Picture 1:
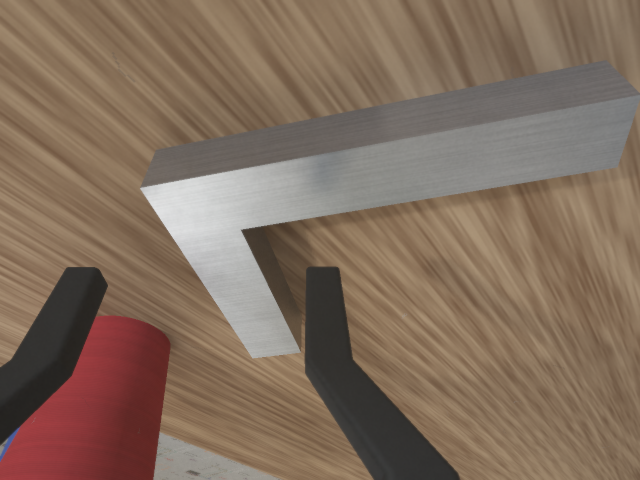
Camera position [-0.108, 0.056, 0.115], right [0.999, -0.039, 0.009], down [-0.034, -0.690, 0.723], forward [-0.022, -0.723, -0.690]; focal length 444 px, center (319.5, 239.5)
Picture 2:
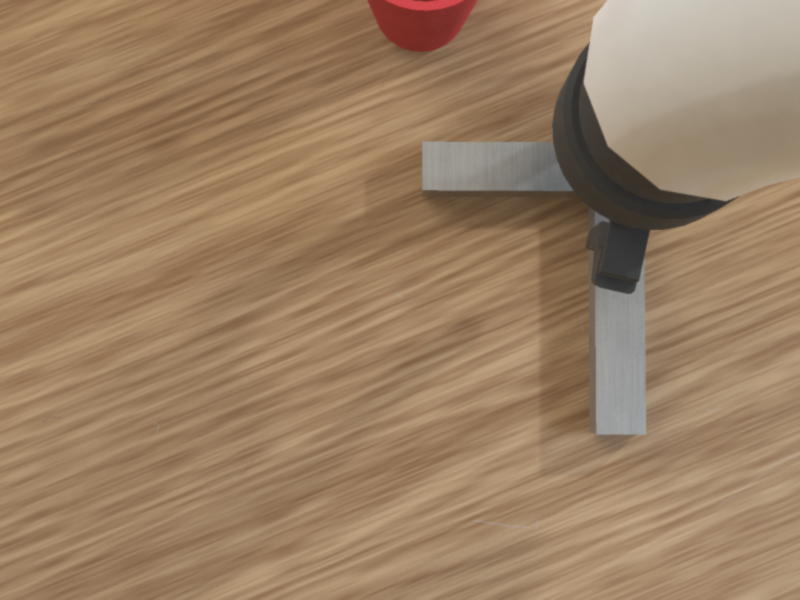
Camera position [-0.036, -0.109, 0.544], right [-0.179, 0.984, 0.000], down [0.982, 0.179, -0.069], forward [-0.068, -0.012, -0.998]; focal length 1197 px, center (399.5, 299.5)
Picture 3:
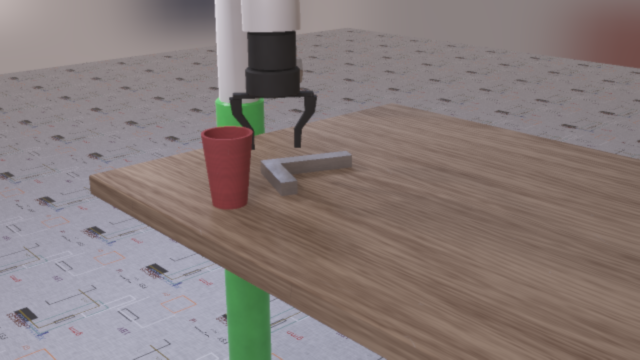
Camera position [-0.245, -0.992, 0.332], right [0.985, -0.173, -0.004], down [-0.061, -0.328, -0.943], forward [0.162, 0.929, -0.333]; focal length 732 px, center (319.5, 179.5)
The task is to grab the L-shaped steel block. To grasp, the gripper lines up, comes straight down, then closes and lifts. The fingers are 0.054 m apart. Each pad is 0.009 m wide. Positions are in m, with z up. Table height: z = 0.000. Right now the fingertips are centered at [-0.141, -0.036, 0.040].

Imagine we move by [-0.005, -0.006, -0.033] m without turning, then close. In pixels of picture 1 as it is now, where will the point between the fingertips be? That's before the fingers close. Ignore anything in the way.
[209, 210]

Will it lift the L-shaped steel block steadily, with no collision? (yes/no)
yes

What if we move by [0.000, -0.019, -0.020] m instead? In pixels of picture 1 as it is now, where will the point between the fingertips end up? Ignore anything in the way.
[228, 267]

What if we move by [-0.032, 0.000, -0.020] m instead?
[112, 228]

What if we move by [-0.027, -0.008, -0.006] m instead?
[123, 280]

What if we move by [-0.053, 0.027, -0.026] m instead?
[2, 142]

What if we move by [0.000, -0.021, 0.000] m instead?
[221, 322]

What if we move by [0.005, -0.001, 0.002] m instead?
[225, 286]

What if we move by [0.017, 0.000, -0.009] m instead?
[271, 249]
